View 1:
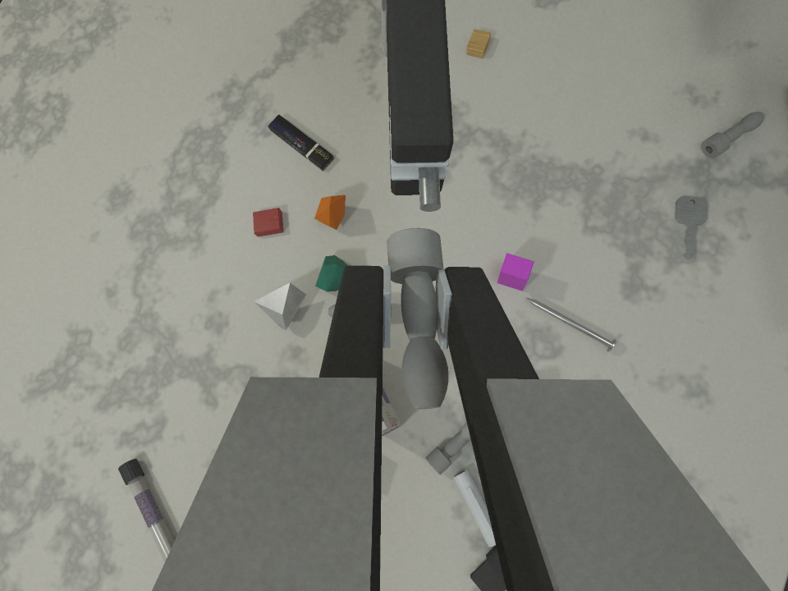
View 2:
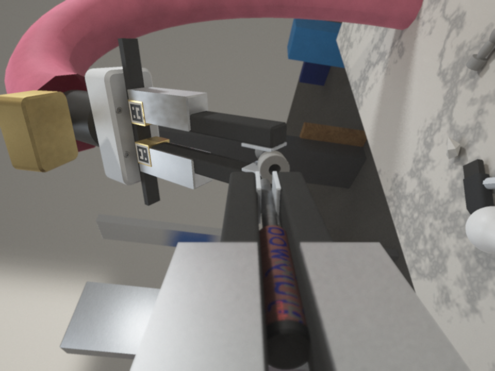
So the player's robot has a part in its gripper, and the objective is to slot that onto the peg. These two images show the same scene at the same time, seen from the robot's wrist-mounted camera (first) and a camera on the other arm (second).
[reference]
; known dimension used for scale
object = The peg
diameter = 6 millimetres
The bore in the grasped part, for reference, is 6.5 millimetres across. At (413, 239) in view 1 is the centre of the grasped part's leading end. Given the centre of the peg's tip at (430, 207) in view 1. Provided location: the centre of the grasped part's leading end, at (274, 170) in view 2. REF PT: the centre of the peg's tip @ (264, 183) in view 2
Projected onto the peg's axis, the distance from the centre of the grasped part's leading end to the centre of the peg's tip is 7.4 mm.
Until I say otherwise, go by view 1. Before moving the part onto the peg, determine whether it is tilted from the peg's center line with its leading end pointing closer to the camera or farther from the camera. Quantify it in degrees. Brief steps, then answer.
Leading end at (413, 239)
30 mm back along its center line: (422, 338)
If it were straight, that would be at (417, 340)
The difference has a component of 1.1 px closer to the camera
At about 0.5 px/mm, that's 1.1 / 0.5 = 2.2 mm
Its rear end leans asin(2.2 / 30) = 4° that way, so its leading end points farther from the camera
Final answer: farther, 4°

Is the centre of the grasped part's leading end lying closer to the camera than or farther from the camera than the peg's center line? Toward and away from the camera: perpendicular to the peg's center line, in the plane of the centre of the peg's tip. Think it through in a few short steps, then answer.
View 1: leading end at (413, 239), peg at (430, 207)
View 2: leading end at (274, 170), peg at (264, 183)
Let g be the gap along the axis, d the offset away from view 1's camera, and s the offset to the right in view 1
s ≈ -5.3 mm
In view 1 it looks 8.8 mm out along the axis: 0.92 g + 0.39 d + 0.01 s = 8.8
In view 2 it looks 6.3 mm across the axis (right is positive): 0.97 d - 0.23 s = 6.3
Solving: g = 7.4 mm, d = 5.2 mm
Final answer: farther

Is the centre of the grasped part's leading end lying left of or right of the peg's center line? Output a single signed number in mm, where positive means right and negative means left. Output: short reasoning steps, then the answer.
Leading end at (413, 239), peg at (430, 207)
Gap along the axis ≈ 7.4 mm
Pushed straight on, it lands at (412, 215)
Its miss has a component of 18.2 px left
Scale that way ≈ 3.43 px/mm
Offset = 18.2 / 3.43 = 5.3 mm
Final answer: -5.3
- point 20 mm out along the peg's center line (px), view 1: (433, 275)
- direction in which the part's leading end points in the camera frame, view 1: [-0.07, -0.95, 0.30]
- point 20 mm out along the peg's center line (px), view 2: (262, 170)
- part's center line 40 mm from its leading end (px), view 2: (264, 151)
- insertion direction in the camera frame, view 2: [0.00, 0.38, -0.92]
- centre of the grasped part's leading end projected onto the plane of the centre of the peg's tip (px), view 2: (276, 174)
